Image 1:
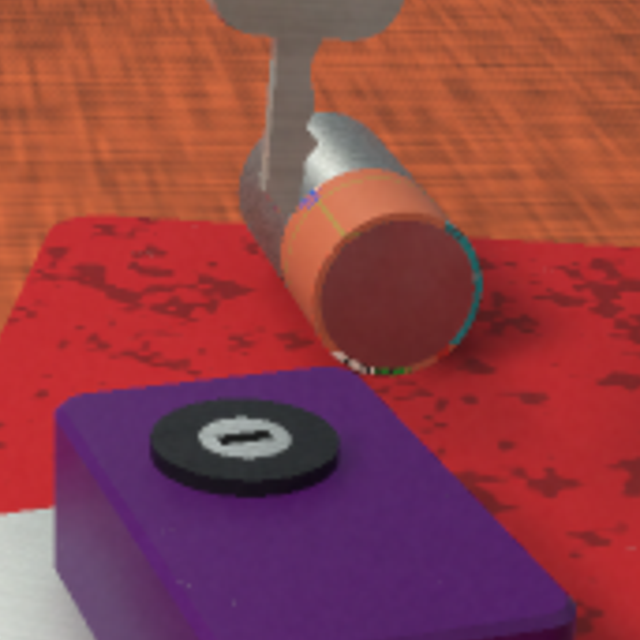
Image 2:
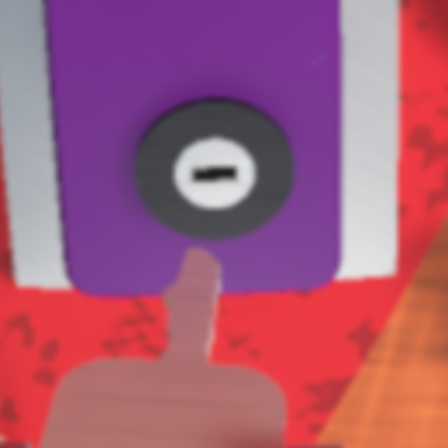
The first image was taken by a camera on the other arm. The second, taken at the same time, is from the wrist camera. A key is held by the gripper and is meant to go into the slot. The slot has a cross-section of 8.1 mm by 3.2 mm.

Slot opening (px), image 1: (245, 437)
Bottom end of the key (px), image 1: (286, 212)
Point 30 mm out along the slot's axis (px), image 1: (252, 244)
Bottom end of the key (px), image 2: (196, 255)
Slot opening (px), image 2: (214, 173)
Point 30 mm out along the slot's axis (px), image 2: (217, 261)
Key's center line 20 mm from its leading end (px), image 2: (180, 349)
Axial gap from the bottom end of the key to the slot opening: 36.3 mm
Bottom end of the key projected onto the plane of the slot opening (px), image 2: (196, 149)
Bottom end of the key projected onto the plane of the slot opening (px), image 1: (276, 449)

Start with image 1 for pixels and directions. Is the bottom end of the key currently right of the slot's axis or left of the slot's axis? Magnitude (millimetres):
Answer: 4.6 mm right

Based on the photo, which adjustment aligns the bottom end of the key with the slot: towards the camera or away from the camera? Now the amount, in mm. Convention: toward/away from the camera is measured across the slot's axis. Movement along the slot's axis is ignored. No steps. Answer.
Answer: 3.6 mm away

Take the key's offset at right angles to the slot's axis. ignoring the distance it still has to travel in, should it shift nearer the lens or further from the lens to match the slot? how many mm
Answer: further from the lens, 3.6 mm

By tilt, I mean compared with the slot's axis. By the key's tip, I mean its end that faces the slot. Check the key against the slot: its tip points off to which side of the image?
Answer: Left

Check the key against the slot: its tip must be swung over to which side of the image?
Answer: Right

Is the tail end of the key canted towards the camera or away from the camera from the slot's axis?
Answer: Away

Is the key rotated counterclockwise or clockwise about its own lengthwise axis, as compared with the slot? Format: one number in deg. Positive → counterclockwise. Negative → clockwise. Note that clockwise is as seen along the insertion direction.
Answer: -2
